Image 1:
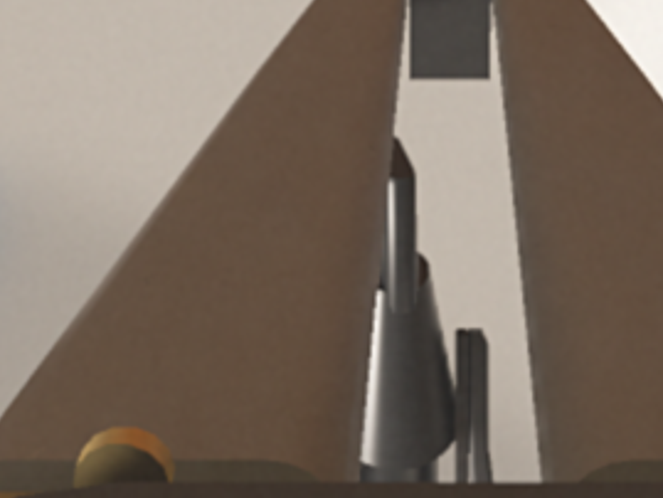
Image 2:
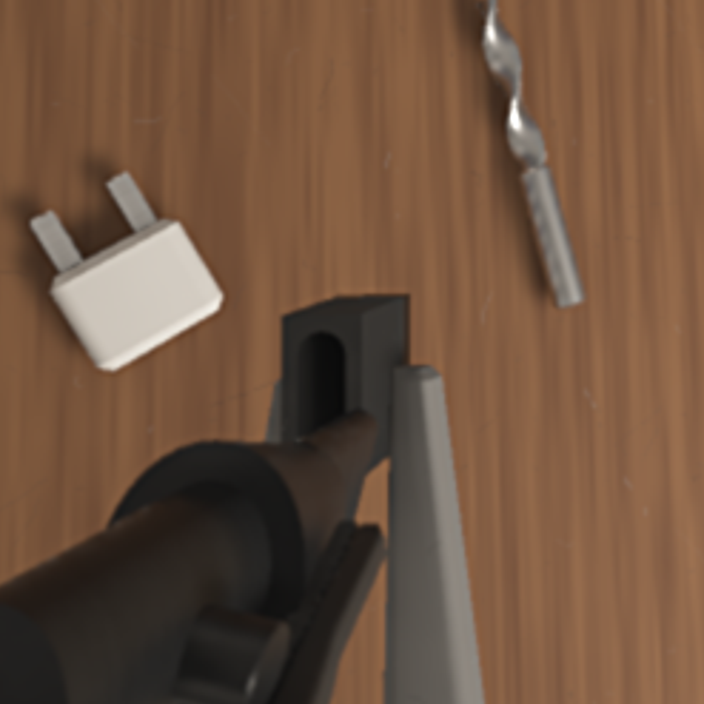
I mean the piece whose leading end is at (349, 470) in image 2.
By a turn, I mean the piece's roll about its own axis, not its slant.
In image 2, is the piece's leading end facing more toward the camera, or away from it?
Away
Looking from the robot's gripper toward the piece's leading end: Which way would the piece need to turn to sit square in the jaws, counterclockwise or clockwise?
Counterclockwise
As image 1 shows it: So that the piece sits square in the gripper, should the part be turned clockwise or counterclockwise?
Clockwise
